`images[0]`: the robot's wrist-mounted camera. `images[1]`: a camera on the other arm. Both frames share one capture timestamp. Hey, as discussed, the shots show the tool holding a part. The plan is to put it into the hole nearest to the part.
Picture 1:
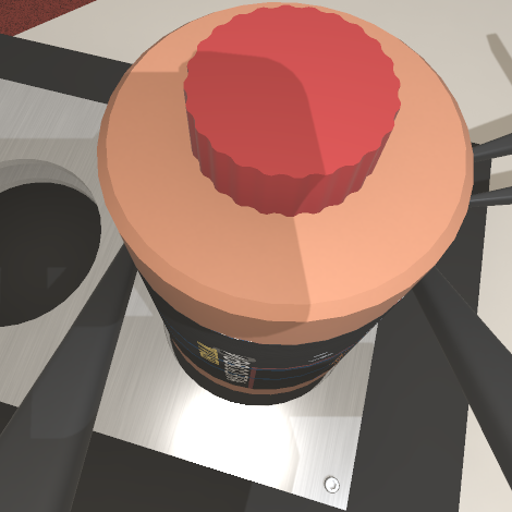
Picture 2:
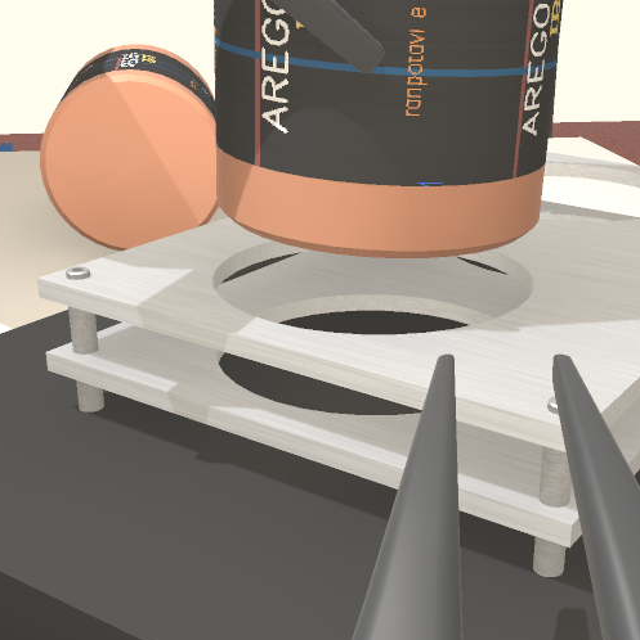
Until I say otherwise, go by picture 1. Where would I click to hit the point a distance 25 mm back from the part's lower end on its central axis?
(265, 264)
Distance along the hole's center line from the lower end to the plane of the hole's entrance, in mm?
13.8 mm
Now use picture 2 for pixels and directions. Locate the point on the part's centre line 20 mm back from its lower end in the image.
(384, 110)
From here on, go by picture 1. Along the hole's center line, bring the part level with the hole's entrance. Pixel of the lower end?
(259, 302)
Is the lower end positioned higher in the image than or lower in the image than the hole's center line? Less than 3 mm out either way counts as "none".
none
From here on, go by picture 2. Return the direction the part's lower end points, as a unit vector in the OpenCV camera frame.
[-0.07, 0.92, 0.39]
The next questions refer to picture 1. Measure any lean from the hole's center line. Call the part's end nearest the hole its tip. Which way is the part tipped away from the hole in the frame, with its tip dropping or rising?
dropping
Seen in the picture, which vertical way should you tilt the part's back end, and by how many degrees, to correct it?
Down, 2°
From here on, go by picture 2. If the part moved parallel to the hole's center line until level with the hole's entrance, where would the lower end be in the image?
(378, 277)
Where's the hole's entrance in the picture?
(374, 275)
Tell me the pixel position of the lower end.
(379, 211)
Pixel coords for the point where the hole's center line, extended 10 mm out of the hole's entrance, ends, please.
(375, 228)
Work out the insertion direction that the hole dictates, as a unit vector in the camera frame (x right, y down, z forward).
[-0.03, 0.92, 0.38]
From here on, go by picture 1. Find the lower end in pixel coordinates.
(261, 291)
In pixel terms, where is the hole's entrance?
(257, 305)
